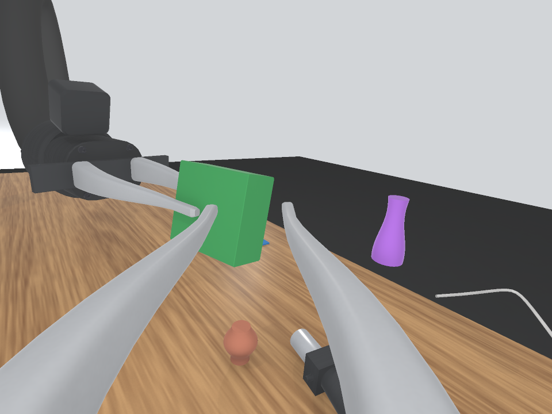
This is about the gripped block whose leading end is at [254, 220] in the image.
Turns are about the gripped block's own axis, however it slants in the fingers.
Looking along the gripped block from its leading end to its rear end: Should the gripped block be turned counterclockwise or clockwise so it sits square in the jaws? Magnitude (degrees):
11 deg counterclockwise
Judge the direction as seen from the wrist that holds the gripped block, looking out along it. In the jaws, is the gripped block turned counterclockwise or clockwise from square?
Counterclockwise
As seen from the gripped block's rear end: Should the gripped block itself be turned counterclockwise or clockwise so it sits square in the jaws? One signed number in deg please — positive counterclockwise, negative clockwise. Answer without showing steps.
-11
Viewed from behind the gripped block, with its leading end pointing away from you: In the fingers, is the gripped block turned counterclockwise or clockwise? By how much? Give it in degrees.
11 deg counterclockwise
